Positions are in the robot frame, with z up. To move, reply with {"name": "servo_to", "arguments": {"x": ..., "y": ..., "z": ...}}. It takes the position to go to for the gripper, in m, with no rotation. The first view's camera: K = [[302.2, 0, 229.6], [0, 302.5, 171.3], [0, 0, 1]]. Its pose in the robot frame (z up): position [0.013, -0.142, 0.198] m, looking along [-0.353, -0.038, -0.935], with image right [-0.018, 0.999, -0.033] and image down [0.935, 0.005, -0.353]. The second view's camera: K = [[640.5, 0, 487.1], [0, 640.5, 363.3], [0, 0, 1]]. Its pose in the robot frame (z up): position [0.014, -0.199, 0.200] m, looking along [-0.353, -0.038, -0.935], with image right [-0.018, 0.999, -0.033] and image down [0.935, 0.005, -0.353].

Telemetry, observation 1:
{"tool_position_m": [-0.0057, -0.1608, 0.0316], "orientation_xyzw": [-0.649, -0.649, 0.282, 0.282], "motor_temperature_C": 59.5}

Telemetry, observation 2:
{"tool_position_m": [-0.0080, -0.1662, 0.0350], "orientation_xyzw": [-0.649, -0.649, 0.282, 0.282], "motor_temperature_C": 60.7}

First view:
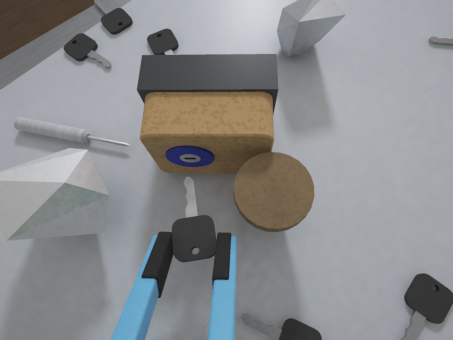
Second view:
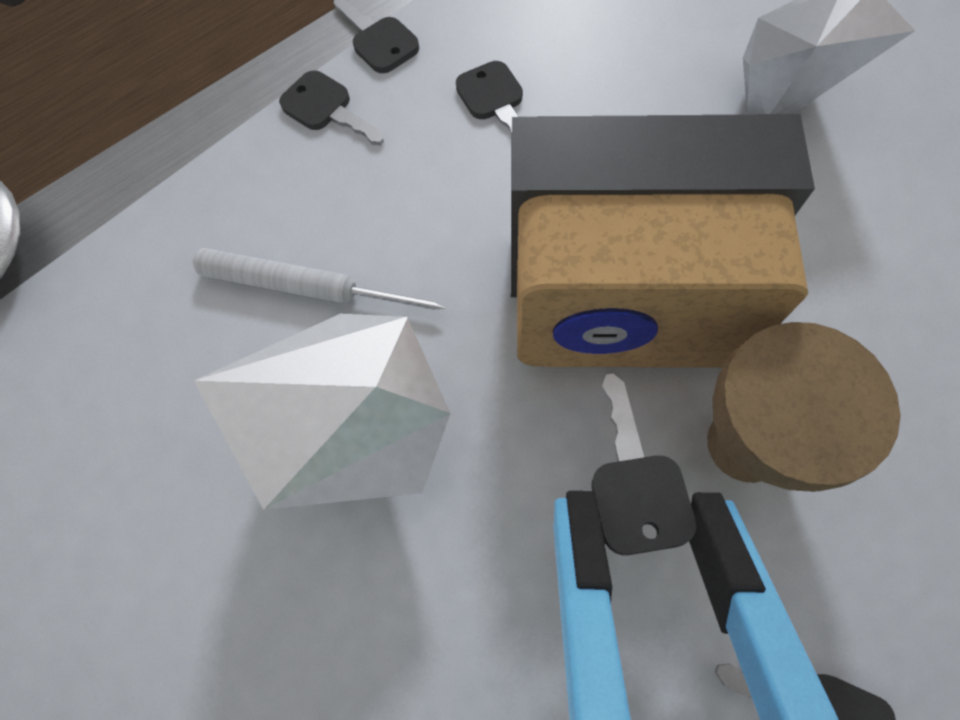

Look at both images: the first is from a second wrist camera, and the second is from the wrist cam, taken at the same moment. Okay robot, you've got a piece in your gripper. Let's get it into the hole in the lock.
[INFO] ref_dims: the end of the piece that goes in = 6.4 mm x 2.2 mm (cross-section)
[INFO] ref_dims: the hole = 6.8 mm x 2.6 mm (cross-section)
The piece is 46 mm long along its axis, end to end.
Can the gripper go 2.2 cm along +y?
{"name": "servo_to", "arguments": {"x": -0.0080, "y": -0.1442, "z": 0.0350}}
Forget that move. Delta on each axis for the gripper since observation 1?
[-0.0023, -0.0054, 0.0034]
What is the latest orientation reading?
[-0.649, -0.649, 0.282, 0.282]
